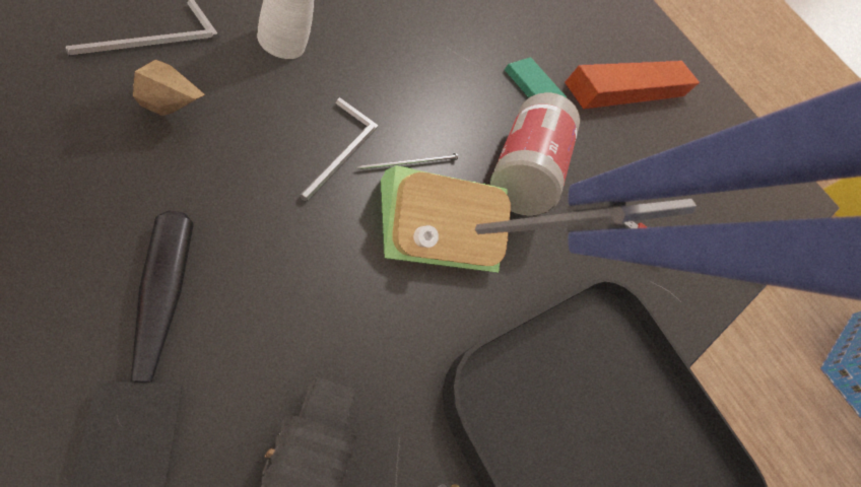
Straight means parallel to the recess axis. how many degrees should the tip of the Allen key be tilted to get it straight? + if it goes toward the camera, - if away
-2°
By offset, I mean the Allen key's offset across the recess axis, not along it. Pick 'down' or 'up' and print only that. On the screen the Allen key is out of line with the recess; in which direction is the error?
up
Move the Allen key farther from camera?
Yes
